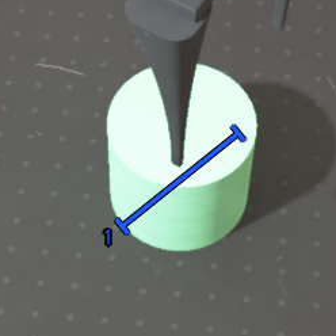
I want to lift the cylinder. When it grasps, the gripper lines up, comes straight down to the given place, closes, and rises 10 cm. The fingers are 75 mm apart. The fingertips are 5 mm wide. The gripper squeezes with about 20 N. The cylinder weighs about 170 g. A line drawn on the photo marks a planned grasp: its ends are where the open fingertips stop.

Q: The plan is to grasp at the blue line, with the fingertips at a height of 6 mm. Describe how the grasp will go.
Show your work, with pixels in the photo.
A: Open fingertips: [122, 226] and [238, 133]
Way in: clear.
The fingers overlap it by 51 mm from their tips.
Width at the pads: 63 mm
Once gripped, the pads press on it head-on.
Weight: about 170 g
Center of mass: [180, 157], 1 mm horizontally from the middle of where it's gripped
The pads can hold that.
Answer: It's held firmly, and lifts cleanly.
